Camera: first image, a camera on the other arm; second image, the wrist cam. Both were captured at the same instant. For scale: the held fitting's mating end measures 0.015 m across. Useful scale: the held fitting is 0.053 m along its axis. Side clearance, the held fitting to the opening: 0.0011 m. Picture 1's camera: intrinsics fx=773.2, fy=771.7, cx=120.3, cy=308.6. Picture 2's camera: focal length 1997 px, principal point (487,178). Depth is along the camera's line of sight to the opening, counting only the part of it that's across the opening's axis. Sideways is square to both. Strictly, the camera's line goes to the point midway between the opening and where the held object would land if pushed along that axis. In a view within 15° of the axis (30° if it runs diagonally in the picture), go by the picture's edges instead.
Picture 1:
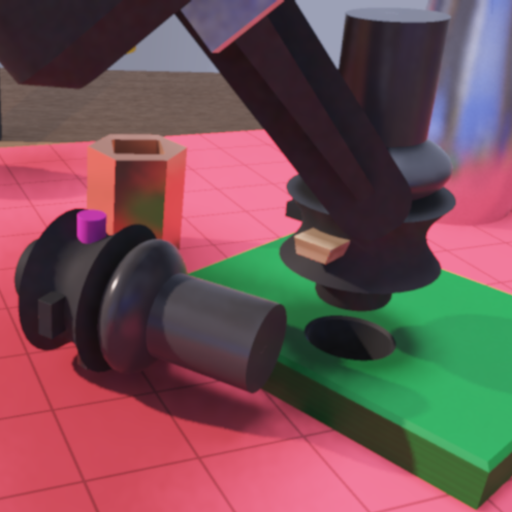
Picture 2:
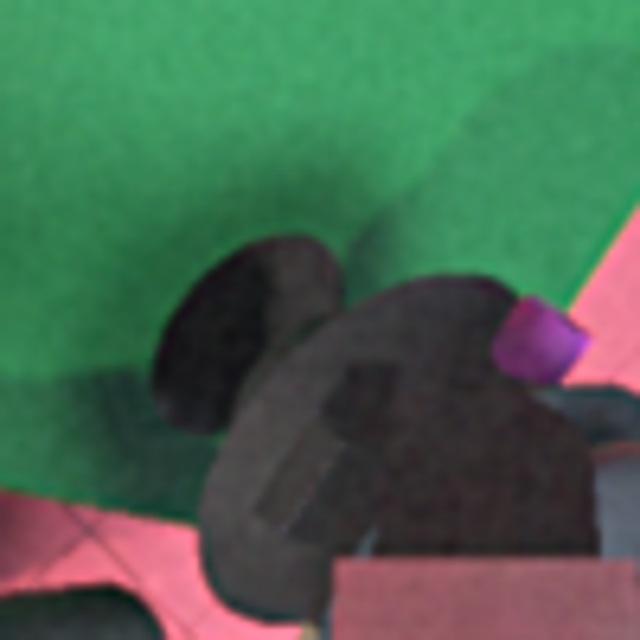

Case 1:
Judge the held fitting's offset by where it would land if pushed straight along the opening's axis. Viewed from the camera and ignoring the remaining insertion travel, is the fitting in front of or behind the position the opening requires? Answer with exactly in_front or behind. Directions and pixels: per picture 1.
behind

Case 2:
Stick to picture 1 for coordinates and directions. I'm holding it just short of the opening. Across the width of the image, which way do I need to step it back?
To the right.

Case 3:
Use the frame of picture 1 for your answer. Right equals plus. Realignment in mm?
1 mm

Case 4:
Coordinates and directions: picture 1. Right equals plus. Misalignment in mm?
-1 mm

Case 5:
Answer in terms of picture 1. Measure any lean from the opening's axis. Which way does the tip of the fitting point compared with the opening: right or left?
Right
